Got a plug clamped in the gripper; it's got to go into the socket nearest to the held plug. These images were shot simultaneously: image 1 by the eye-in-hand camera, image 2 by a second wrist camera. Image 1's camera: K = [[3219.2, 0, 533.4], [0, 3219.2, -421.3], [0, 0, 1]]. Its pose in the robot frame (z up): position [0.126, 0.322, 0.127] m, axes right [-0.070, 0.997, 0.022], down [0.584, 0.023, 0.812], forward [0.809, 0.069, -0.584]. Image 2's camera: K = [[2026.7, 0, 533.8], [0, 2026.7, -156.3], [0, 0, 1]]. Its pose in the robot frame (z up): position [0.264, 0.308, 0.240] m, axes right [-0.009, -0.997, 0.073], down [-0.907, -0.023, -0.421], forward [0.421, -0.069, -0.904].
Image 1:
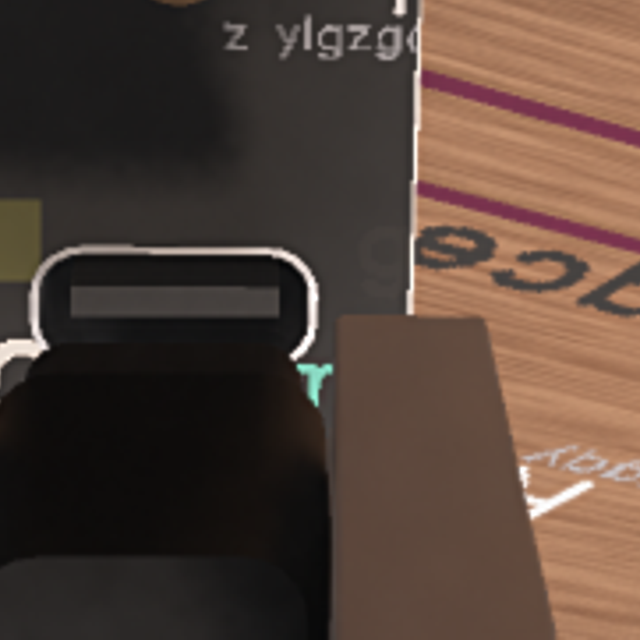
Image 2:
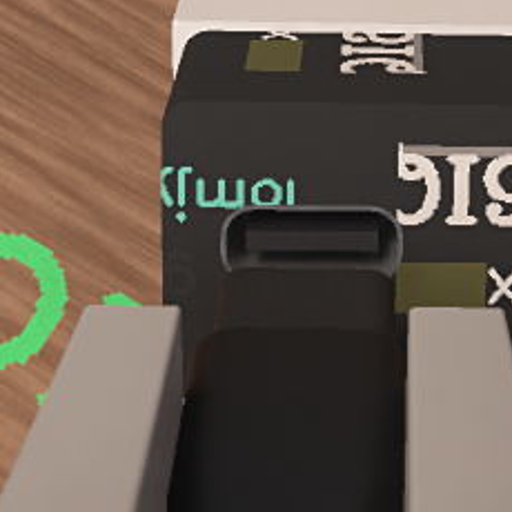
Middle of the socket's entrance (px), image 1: (174, 307)
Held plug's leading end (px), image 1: (163, 397)
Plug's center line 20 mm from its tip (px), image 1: (149, 536)
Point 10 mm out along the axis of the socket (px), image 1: (166, 390)
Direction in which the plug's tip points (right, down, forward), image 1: [-0.08, -0.10, 0.99]
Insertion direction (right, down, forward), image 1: [-0.06, -0.25, 0.97]
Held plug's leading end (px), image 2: (308, 297)
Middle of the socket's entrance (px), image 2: (312, 244)
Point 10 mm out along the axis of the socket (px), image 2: (307, 293)
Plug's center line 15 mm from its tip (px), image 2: (297, 406)
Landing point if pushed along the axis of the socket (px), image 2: (313, 244)
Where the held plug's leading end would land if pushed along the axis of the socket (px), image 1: (172, 308)
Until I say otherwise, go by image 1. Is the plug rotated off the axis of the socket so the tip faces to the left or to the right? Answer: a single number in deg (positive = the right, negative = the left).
0
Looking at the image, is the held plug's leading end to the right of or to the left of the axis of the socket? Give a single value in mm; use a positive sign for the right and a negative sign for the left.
0
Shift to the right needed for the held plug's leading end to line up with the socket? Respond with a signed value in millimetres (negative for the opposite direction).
0
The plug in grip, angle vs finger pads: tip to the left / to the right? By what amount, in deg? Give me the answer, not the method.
Left, 1°
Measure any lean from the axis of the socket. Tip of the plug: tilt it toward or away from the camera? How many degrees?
Toward, 9°
